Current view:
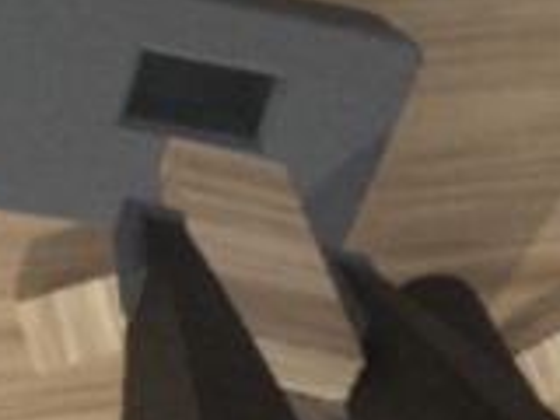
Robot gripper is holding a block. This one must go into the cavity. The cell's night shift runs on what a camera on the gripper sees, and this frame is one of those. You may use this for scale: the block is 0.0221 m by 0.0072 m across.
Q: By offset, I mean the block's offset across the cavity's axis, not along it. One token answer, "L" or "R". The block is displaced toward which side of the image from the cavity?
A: L
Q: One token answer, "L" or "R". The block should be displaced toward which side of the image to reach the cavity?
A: R
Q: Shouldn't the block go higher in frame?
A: Yes
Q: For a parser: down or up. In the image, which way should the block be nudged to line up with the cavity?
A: up
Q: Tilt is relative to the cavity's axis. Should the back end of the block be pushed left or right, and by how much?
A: Right, 10.0°
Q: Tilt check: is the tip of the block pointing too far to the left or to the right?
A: right
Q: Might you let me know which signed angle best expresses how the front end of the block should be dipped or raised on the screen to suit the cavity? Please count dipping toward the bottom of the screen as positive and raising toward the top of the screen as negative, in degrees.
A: -2.3°
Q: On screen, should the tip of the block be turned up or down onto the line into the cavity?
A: up
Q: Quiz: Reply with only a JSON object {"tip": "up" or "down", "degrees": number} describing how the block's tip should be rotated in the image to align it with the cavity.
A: {"tip": "up", "degrees": 2.3}
